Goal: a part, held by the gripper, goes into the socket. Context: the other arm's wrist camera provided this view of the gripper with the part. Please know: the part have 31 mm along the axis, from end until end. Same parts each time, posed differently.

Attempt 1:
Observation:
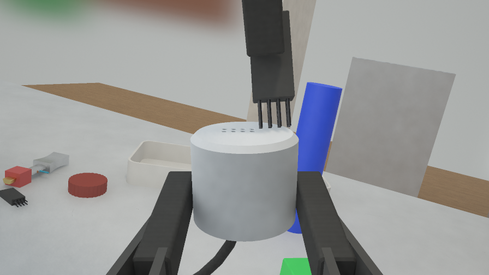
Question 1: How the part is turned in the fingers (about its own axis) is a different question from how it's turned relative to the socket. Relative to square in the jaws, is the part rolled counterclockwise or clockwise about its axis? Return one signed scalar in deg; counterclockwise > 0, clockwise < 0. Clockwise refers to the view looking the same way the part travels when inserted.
6
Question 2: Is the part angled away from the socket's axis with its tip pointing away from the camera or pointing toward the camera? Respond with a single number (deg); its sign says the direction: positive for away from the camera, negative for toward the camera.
-20
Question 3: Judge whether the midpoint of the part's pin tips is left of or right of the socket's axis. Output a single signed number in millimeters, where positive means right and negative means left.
9.9
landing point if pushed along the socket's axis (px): (274, 130)
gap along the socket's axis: 1.0 mm

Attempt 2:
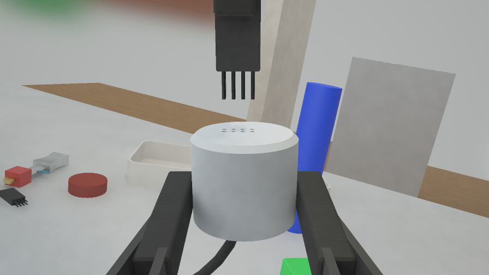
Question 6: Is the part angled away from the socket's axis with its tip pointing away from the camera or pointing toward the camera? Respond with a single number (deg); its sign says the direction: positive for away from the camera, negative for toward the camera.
0
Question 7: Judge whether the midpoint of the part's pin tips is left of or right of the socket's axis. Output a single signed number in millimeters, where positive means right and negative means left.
0.0
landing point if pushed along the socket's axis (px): (238, 130)
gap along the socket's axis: 8.7 mm

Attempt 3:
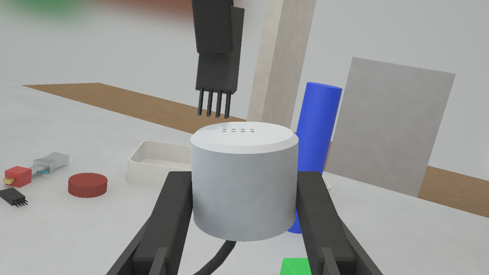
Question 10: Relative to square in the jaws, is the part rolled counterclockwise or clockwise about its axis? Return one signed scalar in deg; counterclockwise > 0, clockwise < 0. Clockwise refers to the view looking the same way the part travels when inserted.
8
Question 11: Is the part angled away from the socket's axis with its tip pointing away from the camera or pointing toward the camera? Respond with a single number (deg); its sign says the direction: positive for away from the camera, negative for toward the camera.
-19
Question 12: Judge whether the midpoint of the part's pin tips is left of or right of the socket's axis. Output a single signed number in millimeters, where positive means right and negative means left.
-7.0
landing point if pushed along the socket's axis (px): (213, 127)
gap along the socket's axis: 3.1 mm

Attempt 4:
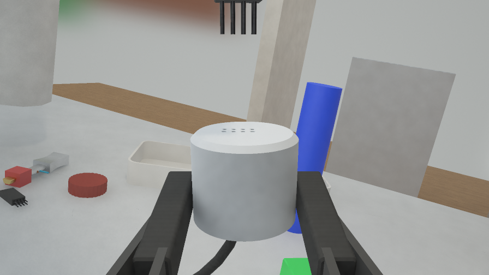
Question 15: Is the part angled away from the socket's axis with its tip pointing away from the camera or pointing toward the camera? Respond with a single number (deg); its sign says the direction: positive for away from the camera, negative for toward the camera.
0
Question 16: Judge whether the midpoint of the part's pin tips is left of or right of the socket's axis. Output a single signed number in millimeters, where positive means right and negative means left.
0.0
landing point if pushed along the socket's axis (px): (238, 134)
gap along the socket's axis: 25.0 mm

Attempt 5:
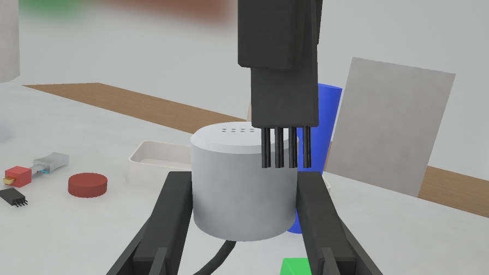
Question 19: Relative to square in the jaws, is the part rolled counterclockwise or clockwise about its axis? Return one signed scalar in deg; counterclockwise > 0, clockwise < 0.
3
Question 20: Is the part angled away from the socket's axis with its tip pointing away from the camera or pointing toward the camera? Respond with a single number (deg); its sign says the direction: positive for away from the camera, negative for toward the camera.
-17
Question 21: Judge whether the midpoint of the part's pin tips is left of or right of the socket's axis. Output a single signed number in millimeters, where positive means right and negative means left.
10.6
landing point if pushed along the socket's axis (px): (286, 173)
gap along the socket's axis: 1.1 mm

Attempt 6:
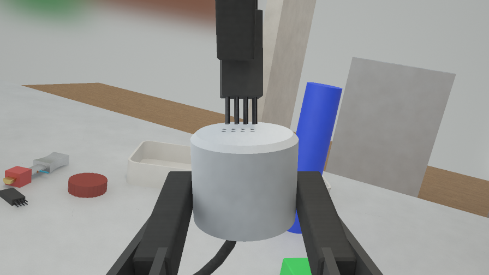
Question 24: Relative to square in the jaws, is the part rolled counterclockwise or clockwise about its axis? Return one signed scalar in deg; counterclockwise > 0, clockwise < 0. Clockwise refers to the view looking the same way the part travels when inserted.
13
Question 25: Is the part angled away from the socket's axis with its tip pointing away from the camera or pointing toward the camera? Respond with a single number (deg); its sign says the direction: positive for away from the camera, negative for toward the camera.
-16
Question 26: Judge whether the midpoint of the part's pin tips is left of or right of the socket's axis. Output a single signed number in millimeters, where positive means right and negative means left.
0.7
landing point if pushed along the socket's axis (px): (241, 128)
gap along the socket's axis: 1.3 mm

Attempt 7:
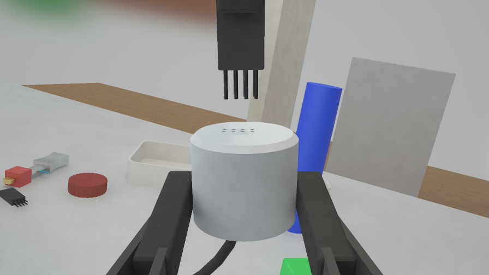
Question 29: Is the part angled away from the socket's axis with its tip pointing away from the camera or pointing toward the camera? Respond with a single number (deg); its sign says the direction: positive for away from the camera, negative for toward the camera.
3
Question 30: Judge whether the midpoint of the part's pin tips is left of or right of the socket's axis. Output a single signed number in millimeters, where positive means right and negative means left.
0.6
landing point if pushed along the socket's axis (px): (241, 133)
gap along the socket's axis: 9.4 mm

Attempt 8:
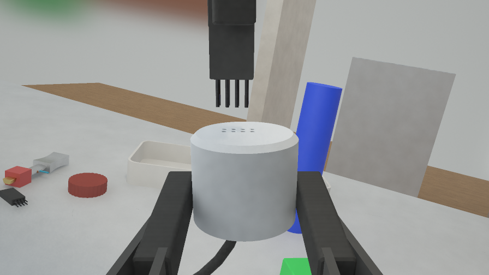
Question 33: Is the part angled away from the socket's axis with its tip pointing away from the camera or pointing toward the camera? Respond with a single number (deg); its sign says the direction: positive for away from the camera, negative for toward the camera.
0
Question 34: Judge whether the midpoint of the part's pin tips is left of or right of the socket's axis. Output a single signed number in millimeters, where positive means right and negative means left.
-1.6
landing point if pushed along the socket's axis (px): (232, 130)
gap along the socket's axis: 6.6 mm
